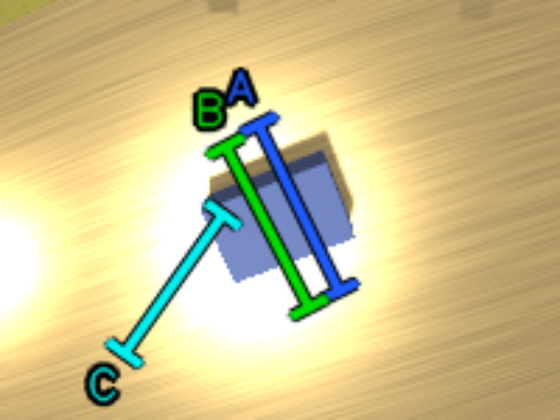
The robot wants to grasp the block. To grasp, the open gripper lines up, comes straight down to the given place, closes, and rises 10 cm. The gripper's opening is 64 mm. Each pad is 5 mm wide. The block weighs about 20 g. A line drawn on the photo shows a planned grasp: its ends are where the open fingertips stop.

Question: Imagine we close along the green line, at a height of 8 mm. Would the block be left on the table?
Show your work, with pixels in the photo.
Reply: Open fingertips: [225, 146] and [309, 307]
Way in: clear.
The fingers overlap it by 11 mm from their tips.
Width at the pads: 26 mm
Once gripped, the pads press on it head-on.
Weight: about 20 g
Center of mass: [278, 216], 5 mm horizontally from the middle of where it's gripped
The pads can hold that.
Answer: No
